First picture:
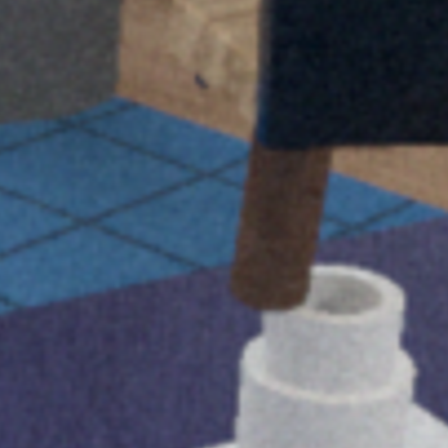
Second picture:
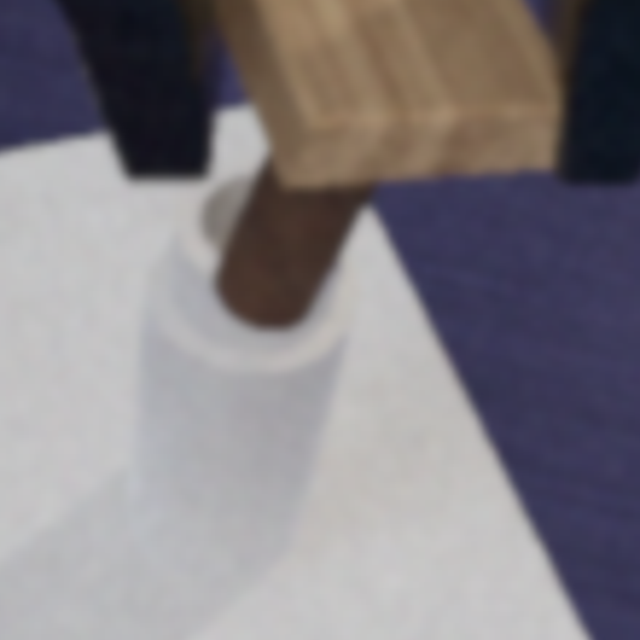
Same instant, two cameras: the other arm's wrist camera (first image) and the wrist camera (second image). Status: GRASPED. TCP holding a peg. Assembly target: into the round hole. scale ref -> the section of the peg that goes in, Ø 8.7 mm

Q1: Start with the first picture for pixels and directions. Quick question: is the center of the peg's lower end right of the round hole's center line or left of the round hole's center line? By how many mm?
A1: Left, 7.2 mm

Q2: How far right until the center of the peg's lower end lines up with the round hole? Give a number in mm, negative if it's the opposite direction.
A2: 7.2

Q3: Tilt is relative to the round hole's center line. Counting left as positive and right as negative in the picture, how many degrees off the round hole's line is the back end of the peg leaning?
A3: -4°

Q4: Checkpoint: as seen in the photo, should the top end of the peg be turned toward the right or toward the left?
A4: left

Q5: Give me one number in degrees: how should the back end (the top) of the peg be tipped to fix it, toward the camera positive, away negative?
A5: -10°

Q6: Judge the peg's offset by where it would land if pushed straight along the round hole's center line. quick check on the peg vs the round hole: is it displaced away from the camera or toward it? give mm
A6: toward the camera, 2.5 mm

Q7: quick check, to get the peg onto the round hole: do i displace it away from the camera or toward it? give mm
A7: away from the camera, 2.5 mm
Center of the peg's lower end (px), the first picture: [269, 289]
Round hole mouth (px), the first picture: [335, 293]
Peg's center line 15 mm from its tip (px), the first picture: [288, 171]
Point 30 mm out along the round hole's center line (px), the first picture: [360, 31]
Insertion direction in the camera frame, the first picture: [-0.08, 0.91, 0.40]
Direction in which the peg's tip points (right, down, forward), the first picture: [-0.13, 0.83, 0.54]
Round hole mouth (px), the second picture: [263, 221]
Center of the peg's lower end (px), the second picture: [264, 287]
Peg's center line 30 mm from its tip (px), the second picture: [388, 28]
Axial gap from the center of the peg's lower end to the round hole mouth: 0.9 mm
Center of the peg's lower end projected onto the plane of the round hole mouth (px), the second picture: [263, 294]
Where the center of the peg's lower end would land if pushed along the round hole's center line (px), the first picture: [268, 297]

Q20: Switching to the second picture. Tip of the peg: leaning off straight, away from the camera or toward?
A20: Toward
